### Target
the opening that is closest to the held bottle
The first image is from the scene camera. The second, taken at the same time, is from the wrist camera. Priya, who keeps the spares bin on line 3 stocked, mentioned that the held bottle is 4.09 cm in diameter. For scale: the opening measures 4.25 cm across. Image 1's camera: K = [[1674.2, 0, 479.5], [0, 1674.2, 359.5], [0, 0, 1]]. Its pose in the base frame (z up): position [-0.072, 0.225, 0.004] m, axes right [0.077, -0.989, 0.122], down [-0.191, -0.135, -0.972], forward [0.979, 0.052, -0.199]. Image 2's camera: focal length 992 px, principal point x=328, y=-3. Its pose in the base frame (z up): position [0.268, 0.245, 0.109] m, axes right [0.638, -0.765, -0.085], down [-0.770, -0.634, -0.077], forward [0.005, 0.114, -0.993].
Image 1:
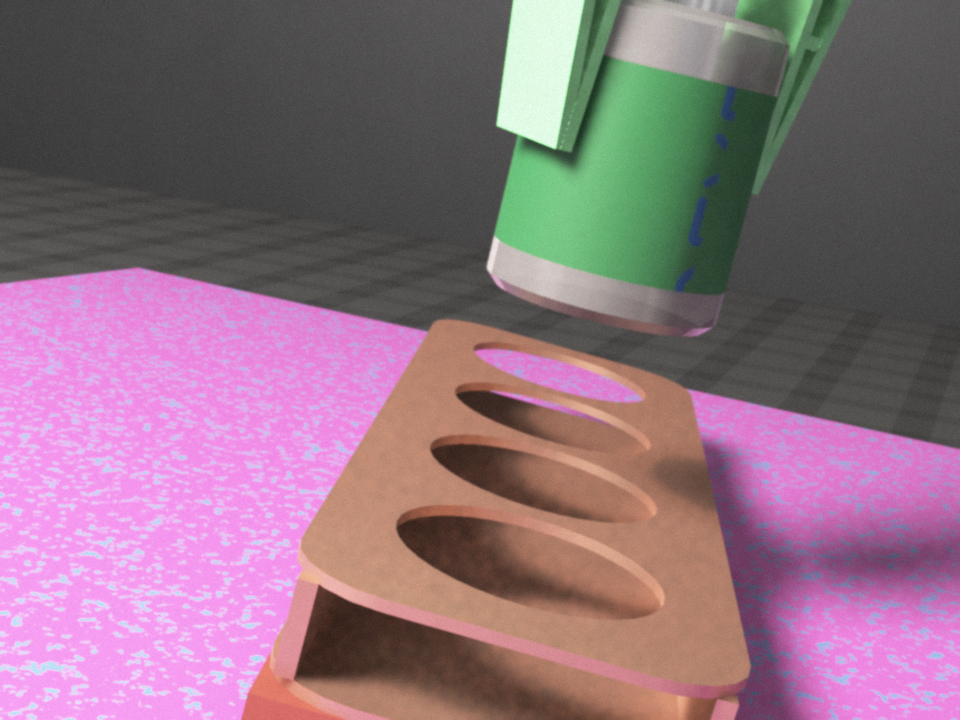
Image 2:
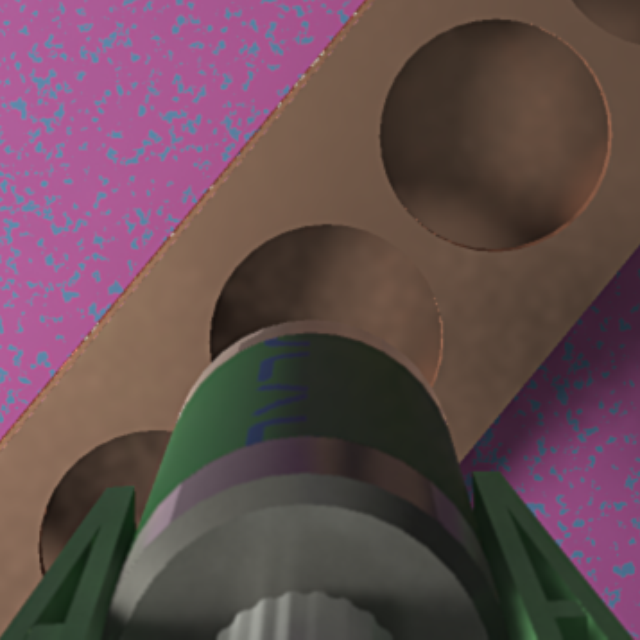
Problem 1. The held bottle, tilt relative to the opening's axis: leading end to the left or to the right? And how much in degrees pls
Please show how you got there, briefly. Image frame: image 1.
Leading end at x=598, y=305
50 mm back along its center line: x=671, y=19
If it were straight, that would be at x=681, y=22
The difference has a component of 10.4 px to the left
At about 5.97 px/mm, that's 10.4 / 5.97 = 1.7 mm
Its rear end leans asin(1.7 / 50) = 2° that way, so its leading end points to the right
Answer: right, 2°
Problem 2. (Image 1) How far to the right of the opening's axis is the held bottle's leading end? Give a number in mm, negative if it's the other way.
1.0
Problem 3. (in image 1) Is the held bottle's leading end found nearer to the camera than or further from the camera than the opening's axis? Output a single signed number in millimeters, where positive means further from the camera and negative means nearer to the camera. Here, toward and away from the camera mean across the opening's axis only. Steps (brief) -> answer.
Image 1: leading end at x=598, y=305, opening at x=543, y=476
Image 2: leading end at x=312, y=454, opening at x=326, y=340
Let g be the gap along the axis, d the offset away from image 1's camera, and s the offset to the right in image 1
s ≈ 1.0 mm
In image 1 it looks 31.2 mm out along the axis: 0.97 g + 0.26 d = 31.2
In image 2 it looks 15.7 mm out along the axis: 0.34 g - 0.66 d + 0.67 s = 15.7
Solving: g = 33.6 mm, d = -5.5 mm
Answer: -5.5
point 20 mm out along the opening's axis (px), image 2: x=329, y=385
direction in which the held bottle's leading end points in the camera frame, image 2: [0.00, 0.01, 1.00]
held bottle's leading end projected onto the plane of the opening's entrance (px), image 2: x=310, y=366
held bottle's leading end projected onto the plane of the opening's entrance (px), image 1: x=546, y=485
